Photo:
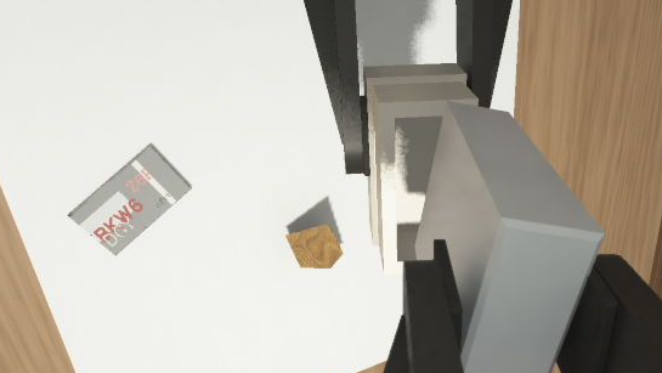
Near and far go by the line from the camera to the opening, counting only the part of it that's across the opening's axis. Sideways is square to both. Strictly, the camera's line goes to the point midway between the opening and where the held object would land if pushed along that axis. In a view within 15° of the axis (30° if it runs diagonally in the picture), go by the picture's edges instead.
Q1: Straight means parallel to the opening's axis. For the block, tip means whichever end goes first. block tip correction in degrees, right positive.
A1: -3.3
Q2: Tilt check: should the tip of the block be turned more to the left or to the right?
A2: left
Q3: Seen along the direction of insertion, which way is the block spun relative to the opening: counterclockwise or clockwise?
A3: It's spun clockwise.
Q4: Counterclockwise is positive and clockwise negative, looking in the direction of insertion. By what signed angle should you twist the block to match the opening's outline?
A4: +11.4°
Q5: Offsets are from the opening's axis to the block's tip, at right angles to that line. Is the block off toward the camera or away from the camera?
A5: toward the camera
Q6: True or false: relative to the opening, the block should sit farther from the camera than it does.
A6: True
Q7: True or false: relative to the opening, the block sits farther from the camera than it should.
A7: False
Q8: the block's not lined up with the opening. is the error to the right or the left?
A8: to the right
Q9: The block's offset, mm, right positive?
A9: 7.7 mm
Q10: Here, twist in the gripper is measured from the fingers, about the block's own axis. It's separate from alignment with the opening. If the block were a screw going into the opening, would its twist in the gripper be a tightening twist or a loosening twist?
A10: It would be a tightening twist of 11.4 degrees.
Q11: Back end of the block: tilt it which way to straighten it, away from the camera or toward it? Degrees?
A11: Away from the camera, 1.6°
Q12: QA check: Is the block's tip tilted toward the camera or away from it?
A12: The tip is tilted 1.6° away from the camera.
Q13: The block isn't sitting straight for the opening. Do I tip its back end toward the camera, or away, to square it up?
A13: Away
